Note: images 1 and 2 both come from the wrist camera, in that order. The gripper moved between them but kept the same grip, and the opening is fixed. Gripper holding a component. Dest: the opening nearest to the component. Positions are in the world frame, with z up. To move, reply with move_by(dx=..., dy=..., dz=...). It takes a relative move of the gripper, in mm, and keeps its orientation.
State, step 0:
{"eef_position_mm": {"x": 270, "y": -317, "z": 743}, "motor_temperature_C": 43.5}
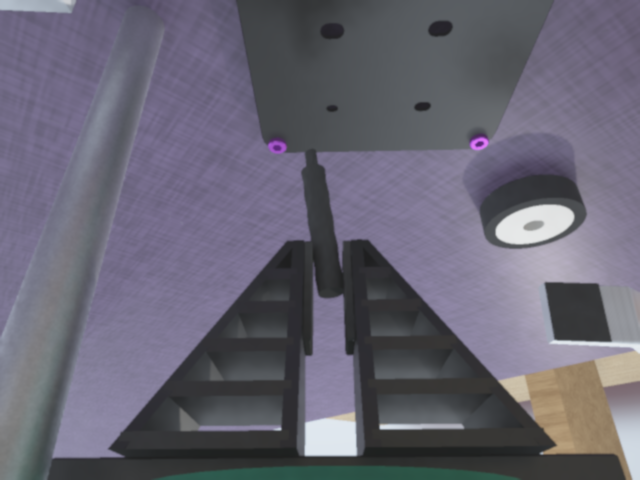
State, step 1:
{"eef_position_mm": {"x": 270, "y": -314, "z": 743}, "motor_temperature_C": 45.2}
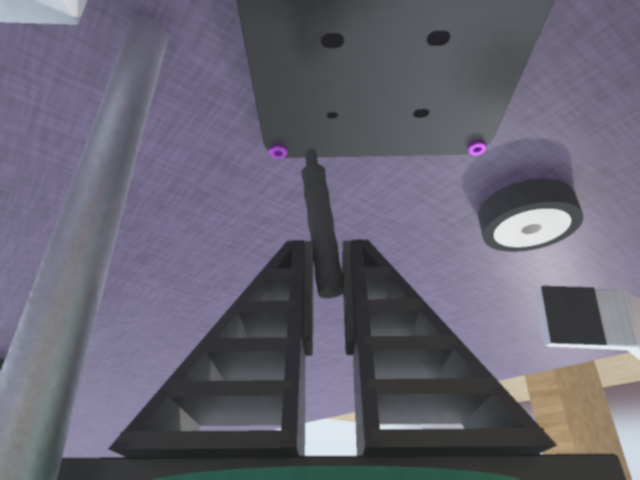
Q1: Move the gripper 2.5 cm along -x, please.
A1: move_by(dx=-25, dy=0, dz=0)
